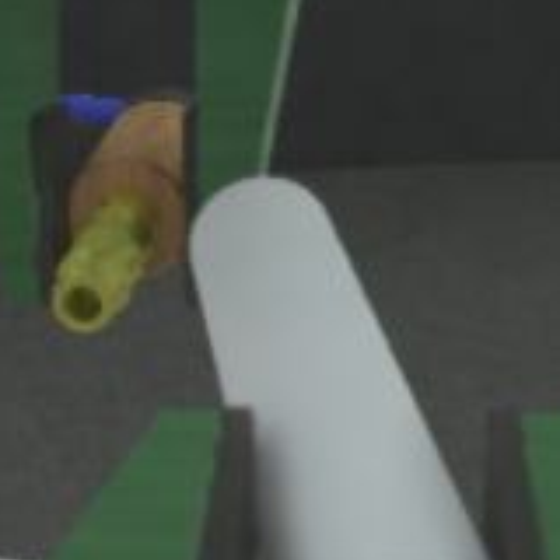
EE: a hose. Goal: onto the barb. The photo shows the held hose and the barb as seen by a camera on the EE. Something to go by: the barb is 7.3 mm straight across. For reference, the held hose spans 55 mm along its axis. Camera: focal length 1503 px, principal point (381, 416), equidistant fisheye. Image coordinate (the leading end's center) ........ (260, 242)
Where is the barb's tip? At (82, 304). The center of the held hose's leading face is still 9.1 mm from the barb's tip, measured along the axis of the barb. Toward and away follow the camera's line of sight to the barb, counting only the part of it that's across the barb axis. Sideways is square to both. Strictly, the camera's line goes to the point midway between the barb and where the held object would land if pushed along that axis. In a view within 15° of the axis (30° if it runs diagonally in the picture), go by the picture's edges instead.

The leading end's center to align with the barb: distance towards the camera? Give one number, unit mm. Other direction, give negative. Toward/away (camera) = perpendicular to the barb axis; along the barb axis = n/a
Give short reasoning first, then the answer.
Leading end at (260, 242), barb at (82, 304)
Gap along the axis ≈ 9.1 mm
Pushed straight on, it lands at (271, 205)
Its miss has a component of 164.3 px closer to the camera
Scale that way ≈ 10.17 px/mm
Offset = 164.3 / 10.17 = 16.2 mm
Final answer: -16.2
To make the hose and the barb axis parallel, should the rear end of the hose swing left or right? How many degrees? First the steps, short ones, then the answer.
Leading end at (260, 242)
30 mm back along its center line: (323, 422)
If it were straight, that would be at (212, 410)
The difference has a component of 107.5 px right
At about 15.29 px/mm, that's 107.5 / 15.29 = 7.0 mm
Its rear end leans asin(7.0 / 30) = 13° that way, so its leading end points left
Final answer: 13° left
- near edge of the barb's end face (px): (93, 278)
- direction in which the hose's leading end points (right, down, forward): [-0.21, -0.49, 0.85]
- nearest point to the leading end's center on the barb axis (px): (61, 345)
